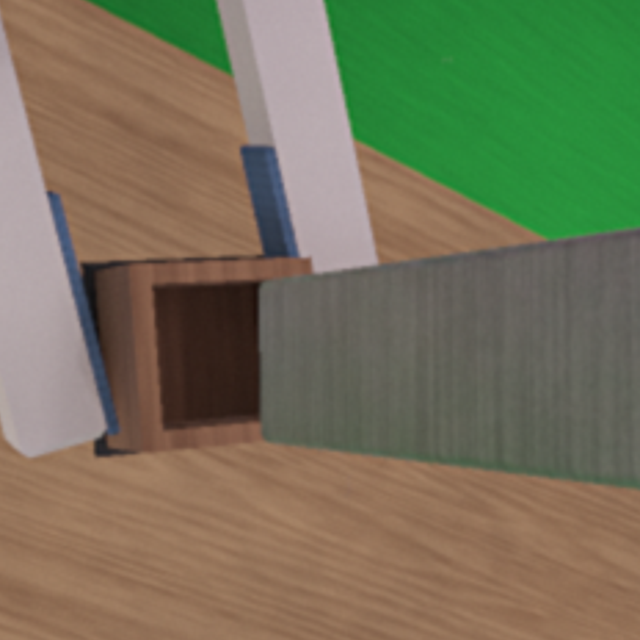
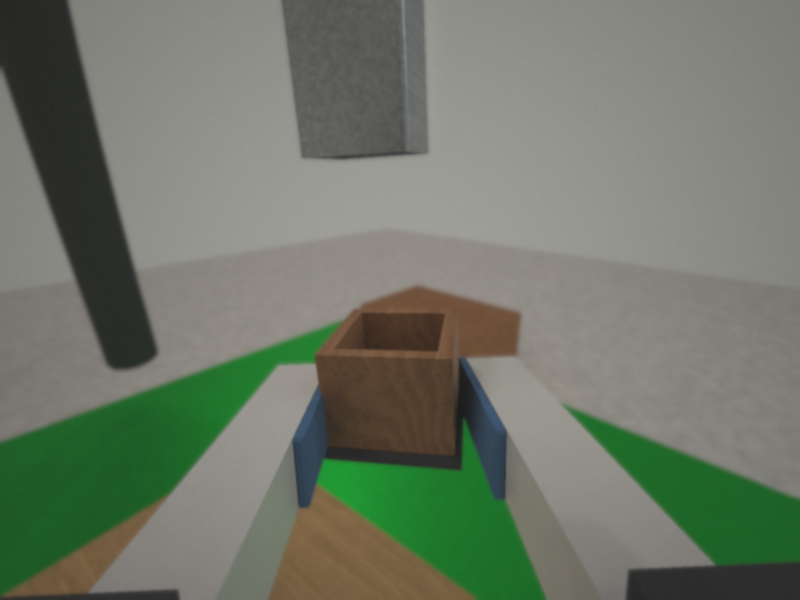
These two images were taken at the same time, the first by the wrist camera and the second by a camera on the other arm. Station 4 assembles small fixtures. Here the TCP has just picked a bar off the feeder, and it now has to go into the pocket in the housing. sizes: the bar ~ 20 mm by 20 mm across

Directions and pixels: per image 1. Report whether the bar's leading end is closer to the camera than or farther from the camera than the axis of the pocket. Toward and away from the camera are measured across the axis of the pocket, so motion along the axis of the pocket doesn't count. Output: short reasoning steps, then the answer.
Image 1: tip at (338,360), pocket at (229,352)
Image 2: tip at (370,155), pocket at (394,329)
Let g be the gap along the axis, d the offset away from image 1's camera, and s the offset downward in image 1
s ≈ 1.3 mm
In image 1 it looks 13.1 mm out along the axis: 0.29 g + 0.96 d - 0.01 s = 13.1
In image 2 it looks 33.6 mm out along the axis: 0.92 g + 0.1 d + 0.37 s = 33.6
Solving: g = 35.7 mm, d = 2.9 mm
Final answer: farther
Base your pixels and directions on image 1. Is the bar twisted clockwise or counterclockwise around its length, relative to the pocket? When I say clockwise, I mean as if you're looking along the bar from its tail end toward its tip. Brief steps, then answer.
Across its tip, its midline runs from (337,280) to (339,441)
Matched to the pocket, that would run from (333,280) to (344,440)
So it's rolled about 3° clockwise
Final answer: clockwise
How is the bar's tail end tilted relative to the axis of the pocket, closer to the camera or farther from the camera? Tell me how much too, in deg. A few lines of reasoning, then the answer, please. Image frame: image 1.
Tip at (338,360)
50 mm back along its center line: (519,359)
If it were straight, that would be at (519,359)
The difference has a component of 0.0 px farther from the camera
At about 9.09 px/mm, that's 0.0 / 9.09 = 0.0 mm
Its tail end leans asin(0.0 / 50) = 0° that way
Final answer: 0°
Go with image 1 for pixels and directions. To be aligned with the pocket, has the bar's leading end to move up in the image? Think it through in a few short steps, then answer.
Tip at (338,360), pocket at (229,352)
Gap along the axis ≈ 35.5 mm
Pushed straight in, it lands at (250,361)
Its miss has a component of 9.4 px down in the image
Scale that way ≈ 7.02 px/mm
Offset = 9.4 / 7.02 = 1.3 mm
Final answer: yes
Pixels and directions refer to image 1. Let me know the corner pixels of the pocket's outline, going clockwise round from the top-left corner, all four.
(151,283), (294,277), (304,417), (162,430)
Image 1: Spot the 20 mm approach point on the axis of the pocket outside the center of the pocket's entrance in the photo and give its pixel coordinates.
(275,351)
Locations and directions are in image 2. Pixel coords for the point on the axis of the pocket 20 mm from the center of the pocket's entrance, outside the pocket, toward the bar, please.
(388,237)
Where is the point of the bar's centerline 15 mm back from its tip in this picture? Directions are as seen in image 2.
(363,67)
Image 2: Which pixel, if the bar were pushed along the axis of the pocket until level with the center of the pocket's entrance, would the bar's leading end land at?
(383,326)
